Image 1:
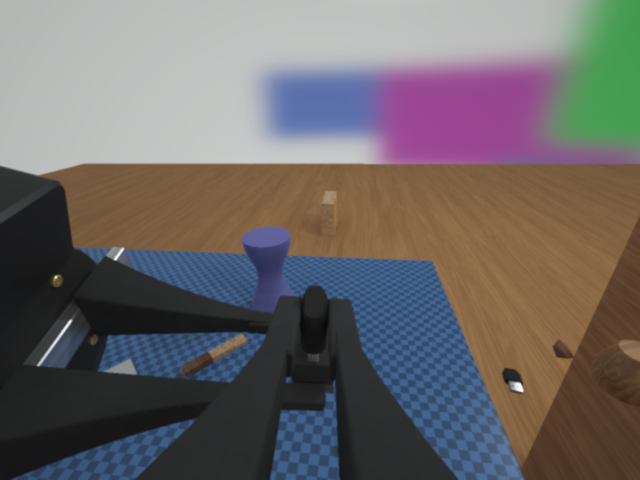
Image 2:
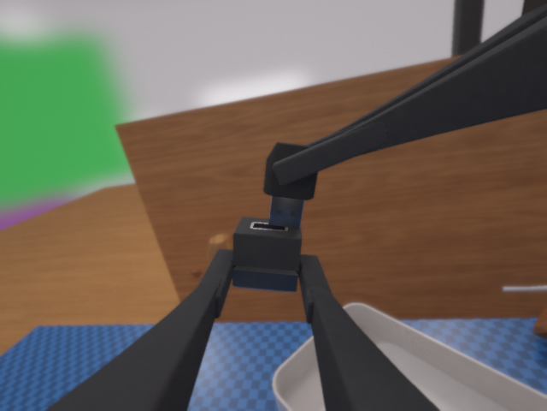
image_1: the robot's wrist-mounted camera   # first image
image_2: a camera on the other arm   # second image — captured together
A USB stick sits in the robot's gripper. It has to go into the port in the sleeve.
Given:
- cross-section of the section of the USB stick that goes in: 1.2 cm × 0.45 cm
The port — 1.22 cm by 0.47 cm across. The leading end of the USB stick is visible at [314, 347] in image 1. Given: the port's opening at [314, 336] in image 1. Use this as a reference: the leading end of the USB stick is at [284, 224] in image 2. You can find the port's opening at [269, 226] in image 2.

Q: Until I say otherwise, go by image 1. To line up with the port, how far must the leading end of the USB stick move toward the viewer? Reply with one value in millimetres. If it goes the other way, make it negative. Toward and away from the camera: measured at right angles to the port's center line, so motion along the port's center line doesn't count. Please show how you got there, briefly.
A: Image 1: tip at [314, 347], port at [314, 336]
Image 2: tip at [284, 224], port at [269, 226]
Let g be the gap along the axis, d the offset away from image 1's camera, and s the offset to the right in image 1
s ≈ -0.1 mm
In image 1 it looks -4.1 mm out along the axis: 0.55 g + 0.84 d = -4.1
In image 2 it looks 1.0 mm out along the axis: 0.92 g + 0.01 d + 0.39 s = 1.0
Solving: g = 1.2 mm, d = -5.7 mm
Answer: -5.7
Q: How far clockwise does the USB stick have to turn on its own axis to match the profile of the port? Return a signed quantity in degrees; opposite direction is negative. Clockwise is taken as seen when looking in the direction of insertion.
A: 0
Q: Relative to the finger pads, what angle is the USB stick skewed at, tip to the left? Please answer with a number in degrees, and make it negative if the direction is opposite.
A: -2
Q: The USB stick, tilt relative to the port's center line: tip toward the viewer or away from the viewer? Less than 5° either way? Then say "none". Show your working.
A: If it were straight, the USB stick would be seen about 31° from end-on
It's seen about 28° from end-on
Its back end leans 31 - 28 = 3° toward the viewer, so its tip points away from the viewer
Answer: none
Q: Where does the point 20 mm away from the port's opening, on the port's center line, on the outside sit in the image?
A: [314, 305]
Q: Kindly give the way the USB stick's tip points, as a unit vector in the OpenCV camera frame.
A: [-0.02, 0.74, 0.67]
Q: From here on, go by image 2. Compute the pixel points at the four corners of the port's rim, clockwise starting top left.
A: [254, 223], [285, 225], [285, 230], [252, 227]
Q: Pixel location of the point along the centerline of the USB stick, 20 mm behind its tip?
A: [291, 173]
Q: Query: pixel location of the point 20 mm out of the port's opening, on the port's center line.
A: [272, 175]
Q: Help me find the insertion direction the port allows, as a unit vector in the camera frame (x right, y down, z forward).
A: [-0.06, 0.95, 0.32]
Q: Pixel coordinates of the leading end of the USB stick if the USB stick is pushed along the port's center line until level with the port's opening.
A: [283, 227]
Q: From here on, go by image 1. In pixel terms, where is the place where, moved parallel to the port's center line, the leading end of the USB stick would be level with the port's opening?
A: [314, 349]
